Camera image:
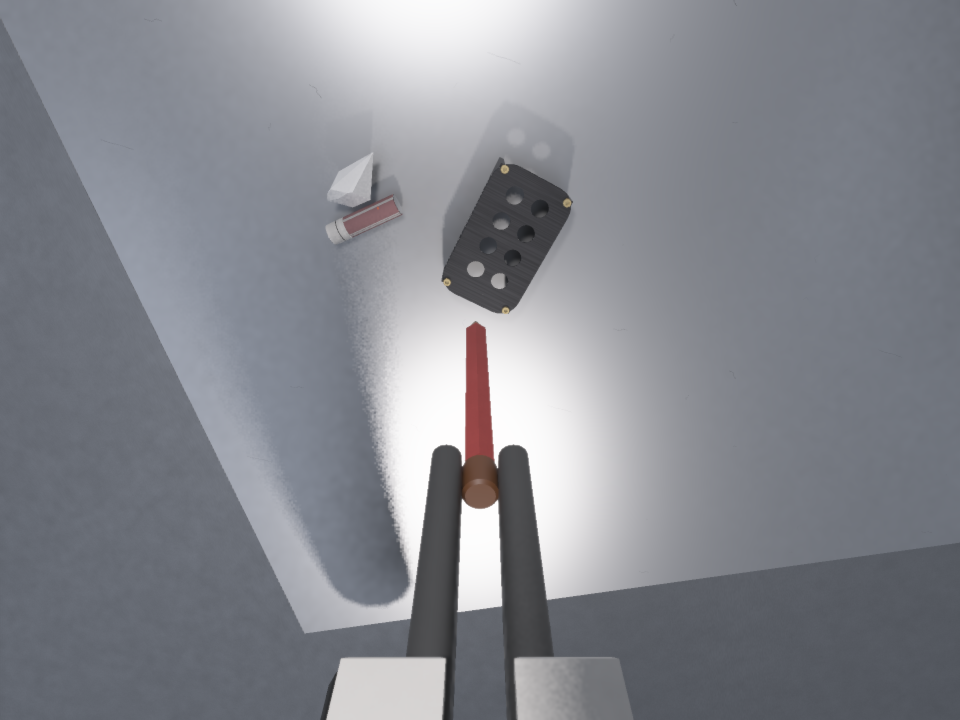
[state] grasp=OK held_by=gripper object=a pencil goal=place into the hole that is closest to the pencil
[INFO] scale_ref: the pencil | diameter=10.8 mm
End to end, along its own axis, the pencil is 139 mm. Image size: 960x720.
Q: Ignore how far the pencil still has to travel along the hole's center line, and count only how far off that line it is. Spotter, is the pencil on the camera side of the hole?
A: Yes
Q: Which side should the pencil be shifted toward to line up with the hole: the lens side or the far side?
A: the far side
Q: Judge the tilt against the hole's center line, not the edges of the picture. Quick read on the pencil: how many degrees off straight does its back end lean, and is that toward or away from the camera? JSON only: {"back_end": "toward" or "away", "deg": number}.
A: {"back_end": "toward", "deg": 2.1}
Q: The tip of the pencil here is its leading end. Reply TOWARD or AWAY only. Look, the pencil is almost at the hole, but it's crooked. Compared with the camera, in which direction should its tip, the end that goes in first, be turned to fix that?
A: TOWARD
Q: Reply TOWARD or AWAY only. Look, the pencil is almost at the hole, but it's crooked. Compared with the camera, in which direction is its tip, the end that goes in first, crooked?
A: AWAY
